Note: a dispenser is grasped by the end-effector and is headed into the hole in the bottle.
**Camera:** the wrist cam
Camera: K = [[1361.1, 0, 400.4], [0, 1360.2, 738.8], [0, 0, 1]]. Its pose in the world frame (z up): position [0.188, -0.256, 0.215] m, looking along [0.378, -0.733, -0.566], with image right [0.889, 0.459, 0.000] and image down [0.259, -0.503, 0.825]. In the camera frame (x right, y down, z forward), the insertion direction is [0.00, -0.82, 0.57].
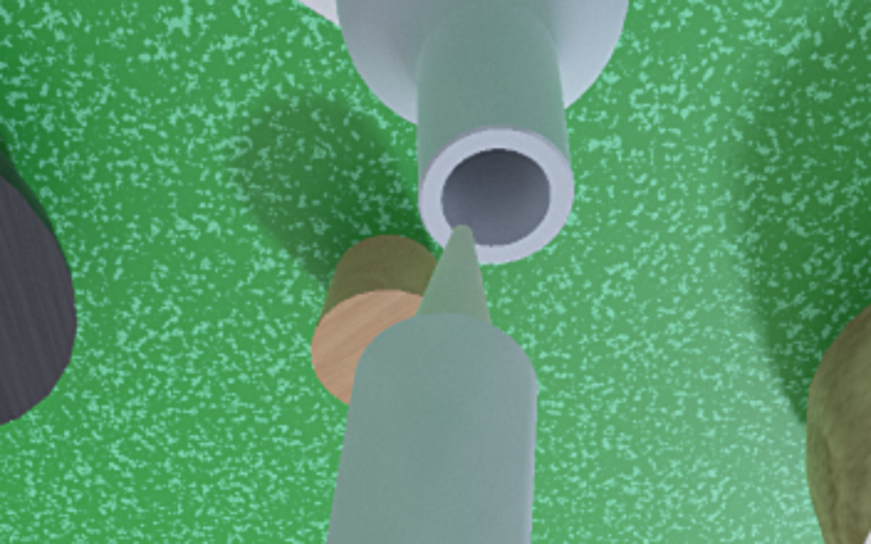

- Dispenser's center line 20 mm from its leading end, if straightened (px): [467, 350]

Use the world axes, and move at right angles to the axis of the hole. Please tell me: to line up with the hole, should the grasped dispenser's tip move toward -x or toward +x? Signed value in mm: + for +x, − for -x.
5
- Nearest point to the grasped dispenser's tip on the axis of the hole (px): [499, 253]

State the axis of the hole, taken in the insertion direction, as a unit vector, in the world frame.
[0.00, 0.00, -1.00]
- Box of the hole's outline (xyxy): [441, 148, 551, 246]
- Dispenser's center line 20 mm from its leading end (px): [450, 344]

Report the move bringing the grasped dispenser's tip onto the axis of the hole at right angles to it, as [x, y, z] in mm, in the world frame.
[5.0, -0.2, 0.0]

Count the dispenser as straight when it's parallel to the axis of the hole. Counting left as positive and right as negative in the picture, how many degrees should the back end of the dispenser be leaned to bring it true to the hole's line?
-5°

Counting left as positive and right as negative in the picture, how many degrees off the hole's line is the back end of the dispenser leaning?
5°
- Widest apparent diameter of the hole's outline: 111 px
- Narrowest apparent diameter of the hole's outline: 97 px
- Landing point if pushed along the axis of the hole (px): [459, 180]

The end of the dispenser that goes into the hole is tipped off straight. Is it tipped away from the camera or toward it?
away

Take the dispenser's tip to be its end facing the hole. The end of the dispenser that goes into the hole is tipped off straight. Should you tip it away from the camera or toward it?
toward
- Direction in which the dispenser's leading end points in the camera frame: [0.09, -0.80, 0.59]

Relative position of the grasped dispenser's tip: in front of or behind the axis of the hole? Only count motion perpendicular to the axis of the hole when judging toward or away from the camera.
In front

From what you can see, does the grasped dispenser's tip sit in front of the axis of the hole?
Yes
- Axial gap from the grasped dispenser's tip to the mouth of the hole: 10 mm

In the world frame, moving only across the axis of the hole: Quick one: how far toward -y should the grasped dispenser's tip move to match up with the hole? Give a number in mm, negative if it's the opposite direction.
0
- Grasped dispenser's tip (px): [462, 234]
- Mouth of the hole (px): [495, 199]
